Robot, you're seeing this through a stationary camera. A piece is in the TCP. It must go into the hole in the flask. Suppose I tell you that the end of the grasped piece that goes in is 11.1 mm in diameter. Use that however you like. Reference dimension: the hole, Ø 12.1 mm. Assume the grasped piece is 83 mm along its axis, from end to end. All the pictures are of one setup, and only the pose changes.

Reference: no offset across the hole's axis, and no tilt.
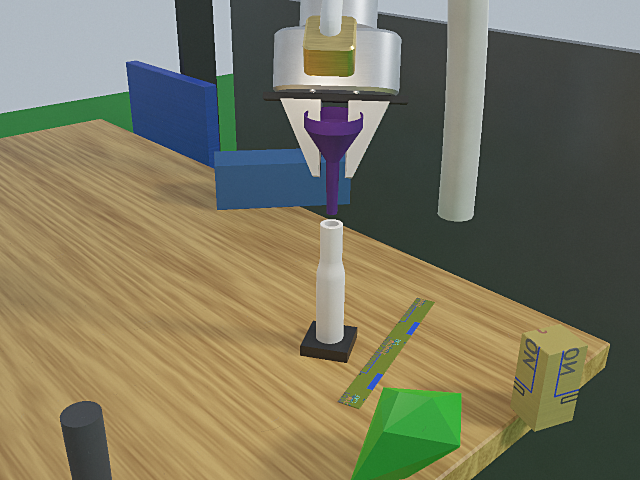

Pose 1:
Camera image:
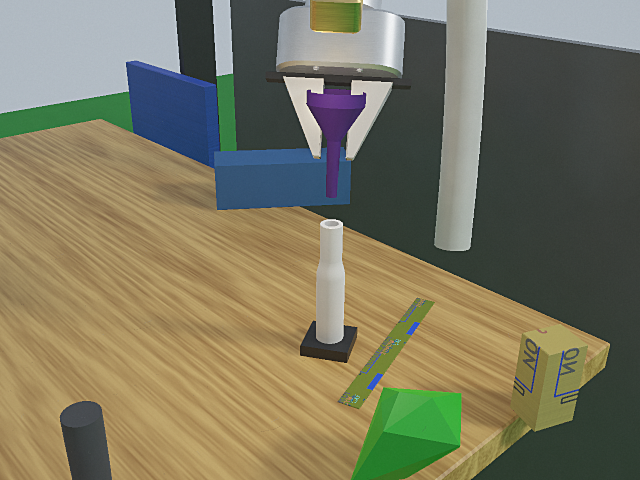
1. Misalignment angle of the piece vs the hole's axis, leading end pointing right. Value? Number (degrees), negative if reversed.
-2
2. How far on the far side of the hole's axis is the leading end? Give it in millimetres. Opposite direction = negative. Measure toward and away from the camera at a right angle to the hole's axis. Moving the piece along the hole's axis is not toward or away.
-7.4
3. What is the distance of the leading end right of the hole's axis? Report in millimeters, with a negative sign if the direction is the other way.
-0.7
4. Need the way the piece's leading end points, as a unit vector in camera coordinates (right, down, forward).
[-0.05, 0.95, 0.31]
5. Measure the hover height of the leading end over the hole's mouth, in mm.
27.3 mm

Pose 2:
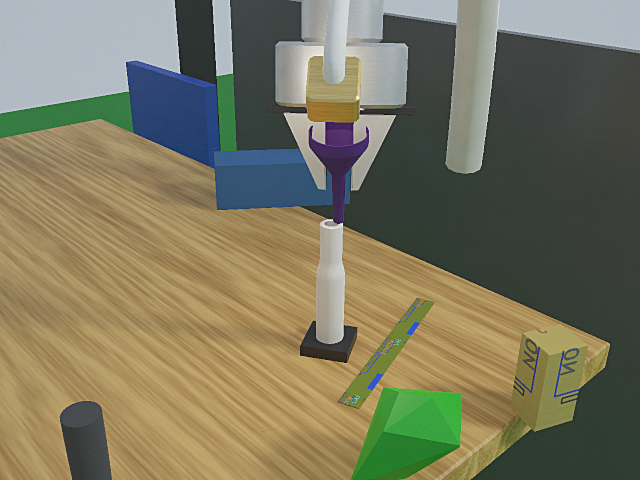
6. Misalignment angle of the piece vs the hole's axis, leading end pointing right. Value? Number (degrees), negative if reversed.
1
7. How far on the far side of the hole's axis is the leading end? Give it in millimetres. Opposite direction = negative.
-0.2
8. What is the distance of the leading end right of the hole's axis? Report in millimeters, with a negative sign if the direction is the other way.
5.7
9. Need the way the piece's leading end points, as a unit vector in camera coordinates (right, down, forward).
[0.01, 0.79, 0.61]
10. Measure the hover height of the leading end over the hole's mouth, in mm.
2.9 mm

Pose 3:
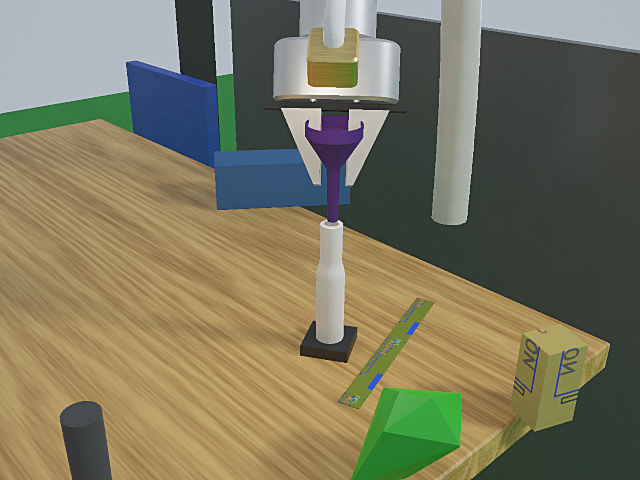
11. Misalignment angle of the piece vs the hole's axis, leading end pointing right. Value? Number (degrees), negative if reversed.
0
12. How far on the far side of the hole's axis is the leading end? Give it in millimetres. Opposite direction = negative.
1.5
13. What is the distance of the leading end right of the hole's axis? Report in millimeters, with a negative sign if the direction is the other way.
0.7
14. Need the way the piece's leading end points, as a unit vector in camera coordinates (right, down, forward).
[-0.01, 0.90, 0.44]
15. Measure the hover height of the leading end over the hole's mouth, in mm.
2.2 mm

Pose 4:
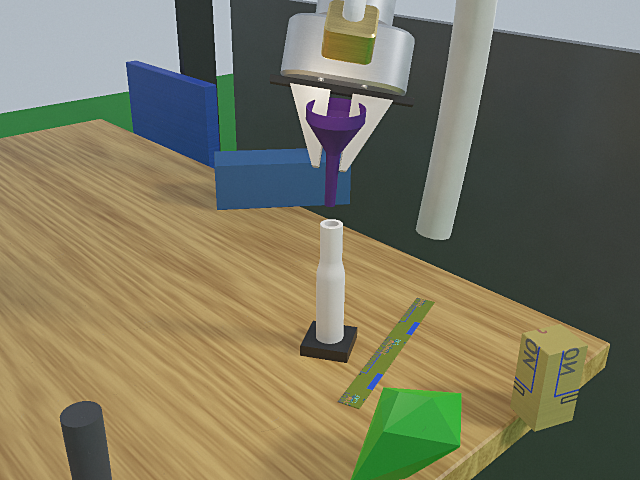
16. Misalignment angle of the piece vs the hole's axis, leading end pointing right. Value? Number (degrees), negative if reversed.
-3
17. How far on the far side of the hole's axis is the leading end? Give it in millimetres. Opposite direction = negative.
-0.5
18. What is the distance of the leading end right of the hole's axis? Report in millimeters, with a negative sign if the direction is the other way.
-1.8
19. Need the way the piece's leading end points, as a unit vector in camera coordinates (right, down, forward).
[-0.06, 0.87, 0.50]
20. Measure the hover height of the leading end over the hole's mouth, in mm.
17.3 mm

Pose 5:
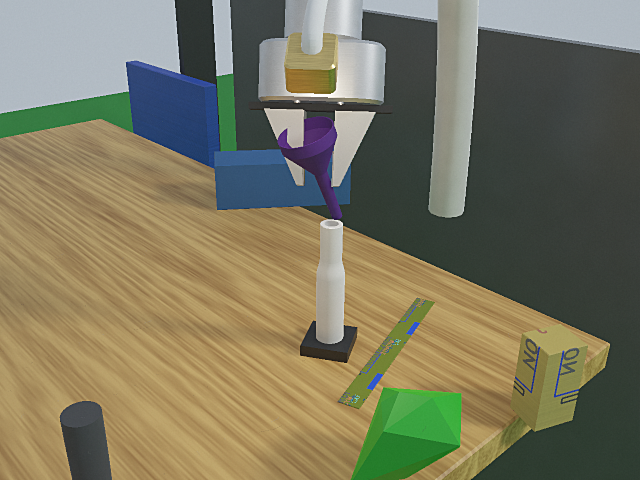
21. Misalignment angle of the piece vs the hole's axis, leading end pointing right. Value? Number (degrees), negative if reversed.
18
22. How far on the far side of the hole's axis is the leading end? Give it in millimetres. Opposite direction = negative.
8.1
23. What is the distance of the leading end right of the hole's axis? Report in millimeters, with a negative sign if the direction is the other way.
4.6
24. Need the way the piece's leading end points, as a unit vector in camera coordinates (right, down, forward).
[0.31, 0.77, 0.56]
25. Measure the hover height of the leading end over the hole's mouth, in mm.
2.9 mm

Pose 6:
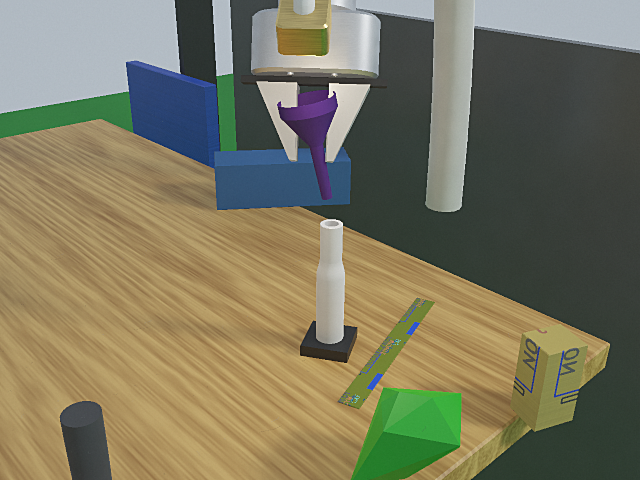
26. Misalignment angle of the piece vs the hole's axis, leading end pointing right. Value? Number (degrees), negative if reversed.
12
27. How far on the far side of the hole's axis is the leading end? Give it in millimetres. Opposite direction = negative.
-0.7
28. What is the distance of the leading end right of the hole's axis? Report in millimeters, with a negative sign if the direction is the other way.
-4.0
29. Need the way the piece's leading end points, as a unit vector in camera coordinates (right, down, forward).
[0.19, 0.89, 0.41]
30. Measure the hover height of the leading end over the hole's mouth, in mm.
23.5 mm

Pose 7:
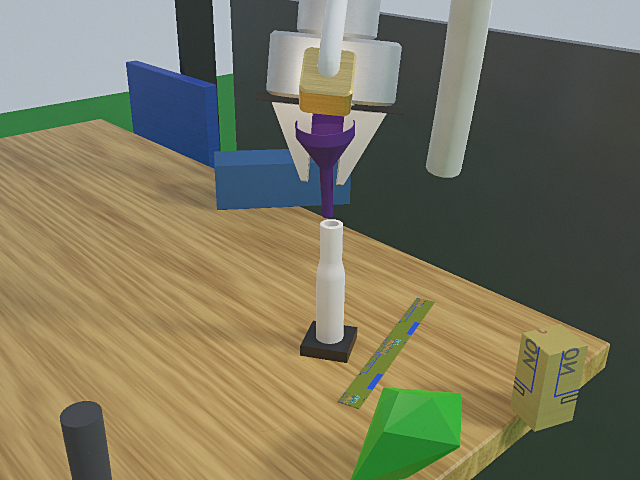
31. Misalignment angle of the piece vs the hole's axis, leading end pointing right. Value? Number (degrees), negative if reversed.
2
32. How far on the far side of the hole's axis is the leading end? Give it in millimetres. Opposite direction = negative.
2.5
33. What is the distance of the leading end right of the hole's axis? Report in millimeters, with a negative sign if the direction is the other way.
-3.5
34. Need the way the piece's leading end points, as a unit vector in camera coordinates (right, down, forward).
[0.03, 0.84, 0.55]
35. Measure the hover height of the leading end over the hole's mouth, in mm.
6.0 mm
